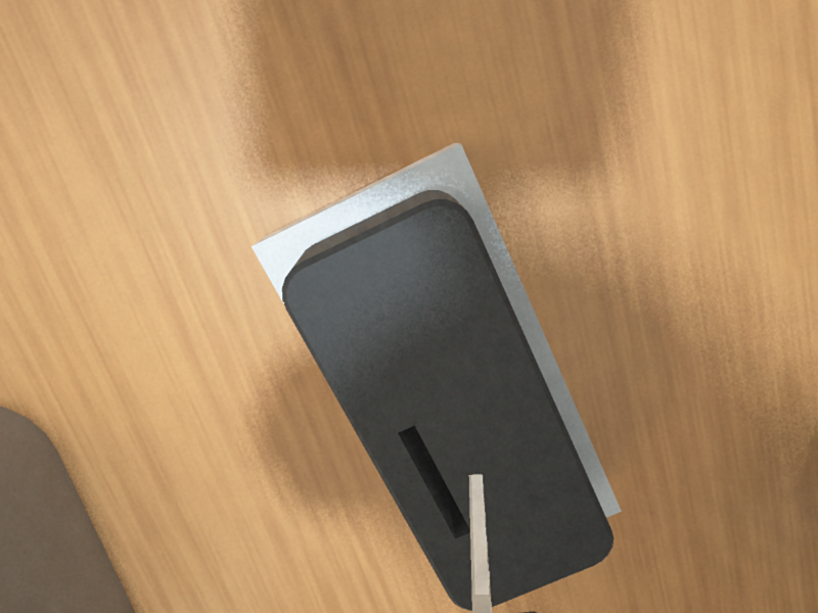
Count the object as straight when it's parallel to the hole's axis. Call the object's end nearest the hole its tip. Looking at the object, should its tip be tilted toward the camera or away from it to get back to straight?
away
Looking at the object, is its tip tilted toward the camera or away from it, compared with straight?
toward
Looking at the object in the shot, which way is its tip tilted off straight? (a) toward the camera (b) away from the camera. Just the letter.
a
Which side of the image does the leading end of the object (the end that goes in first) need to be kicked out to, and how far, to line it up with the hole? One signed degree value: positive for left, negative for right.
7°
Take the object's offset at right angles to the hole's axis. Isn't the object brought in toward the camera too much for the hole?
No
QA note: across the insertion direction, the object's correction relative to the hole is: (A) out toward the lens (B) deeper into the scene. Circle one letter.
A
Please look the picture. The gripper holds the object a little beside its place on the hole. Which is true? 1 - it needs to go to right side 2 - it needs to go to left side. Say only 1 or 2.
2
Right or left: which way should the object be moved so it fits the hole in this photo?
left
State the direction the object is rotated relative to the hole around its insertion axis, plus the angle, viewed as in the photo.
clockwise, 20°
